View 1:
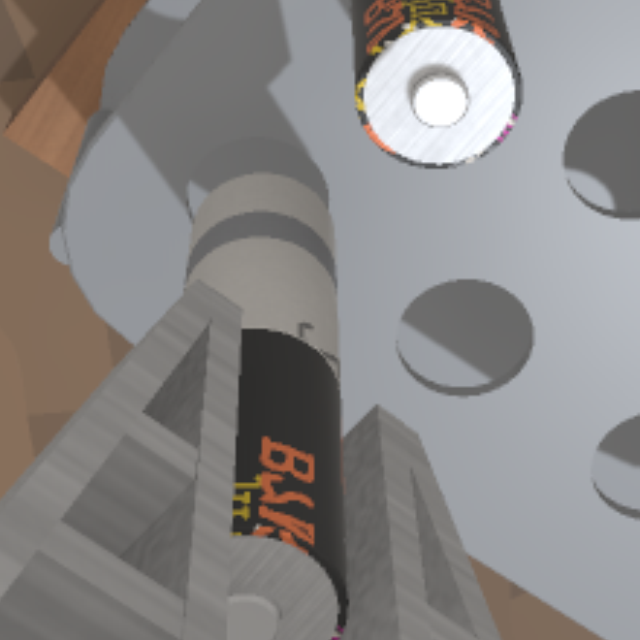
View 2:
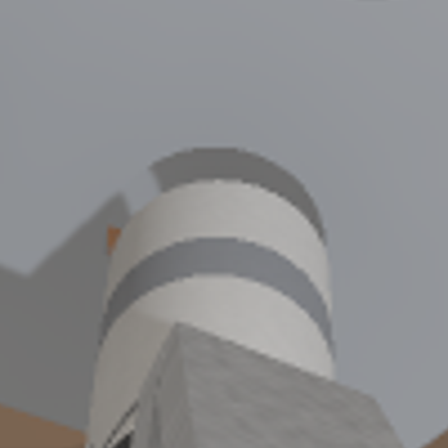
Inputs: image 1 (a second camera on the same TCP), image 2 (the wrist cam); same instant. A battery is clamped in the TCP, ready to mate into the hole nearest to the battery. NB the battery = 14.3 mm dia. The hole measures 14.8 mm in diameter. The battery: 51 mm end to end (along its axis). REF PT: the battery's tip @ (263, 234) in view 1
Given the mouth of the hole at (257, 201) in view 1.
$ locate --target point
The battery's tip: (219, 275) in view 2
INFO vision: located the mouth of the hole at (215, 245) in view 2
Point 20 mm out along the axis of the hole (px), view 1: (248, 310)
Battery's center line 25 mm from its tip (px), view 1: (256, 389)
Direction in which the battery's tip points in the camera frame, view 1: [-0.01, -0.36, 0.93]
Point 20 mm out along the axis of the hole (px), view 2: (206, 415)
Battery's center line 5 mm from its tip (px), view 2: (217, 316)
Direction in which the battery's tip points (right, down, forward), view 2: [0.00, -0.34, 0.94]
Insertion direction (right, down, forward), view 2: [0.00, -0.35, 0.94]
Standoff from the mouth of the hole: 6 mm
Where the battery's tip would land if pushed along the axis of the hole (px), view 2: (221, 232)
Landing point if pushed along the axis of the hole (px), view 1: (265, 206)

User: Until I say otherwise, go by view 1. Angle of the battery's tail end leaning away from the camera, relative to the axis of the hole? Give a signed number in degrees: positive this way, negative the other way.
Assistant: 0

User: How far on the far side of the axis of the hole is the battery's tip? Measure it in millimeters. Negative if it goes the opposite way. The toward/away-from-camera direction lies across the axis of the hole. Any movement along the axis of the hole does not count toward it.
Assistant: 1

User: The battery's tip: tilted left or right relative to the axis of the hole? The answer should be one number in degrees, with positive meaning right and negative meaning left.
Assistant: -1

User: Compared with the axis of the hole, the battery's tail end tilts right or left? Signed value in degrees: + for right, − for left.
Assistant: 1
